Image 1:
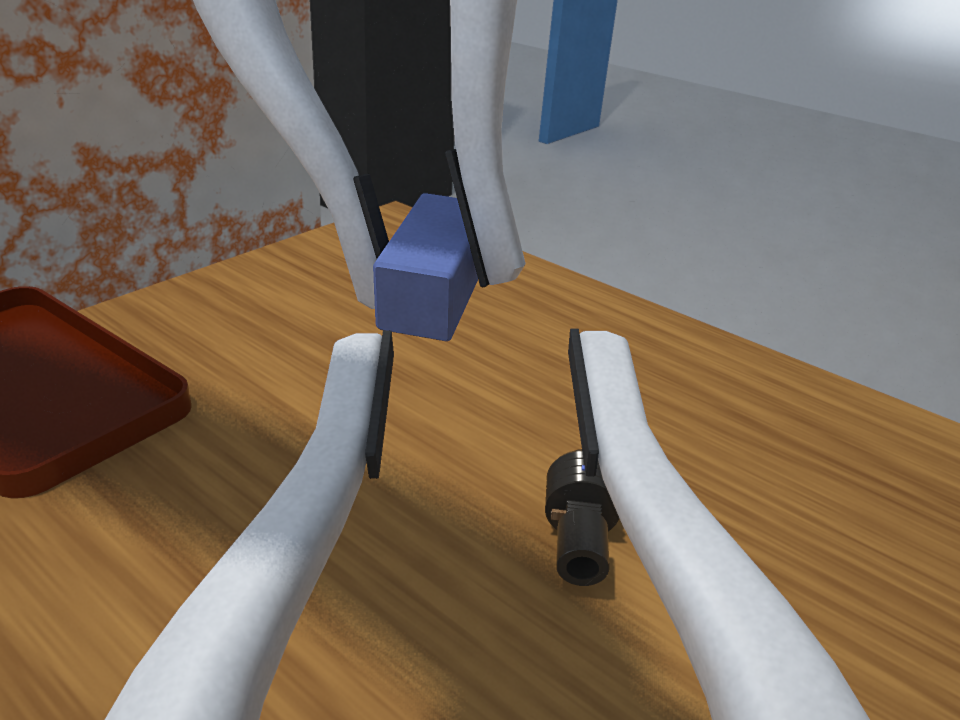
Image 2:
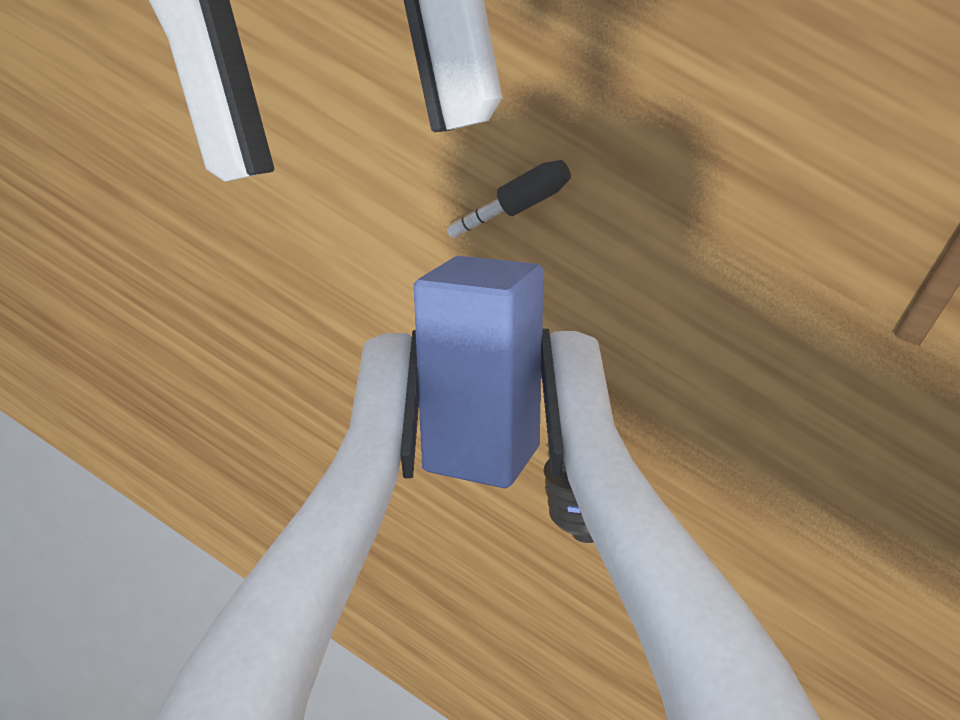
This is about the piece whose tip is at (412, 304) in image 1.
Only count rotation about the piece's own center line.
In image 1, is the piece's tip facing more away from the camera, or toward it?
Toward
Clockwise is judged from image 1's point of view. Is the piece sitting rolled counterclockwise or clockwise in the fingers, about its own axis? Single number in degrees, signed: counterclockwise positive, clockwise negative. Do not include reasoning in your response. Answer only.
-22.8
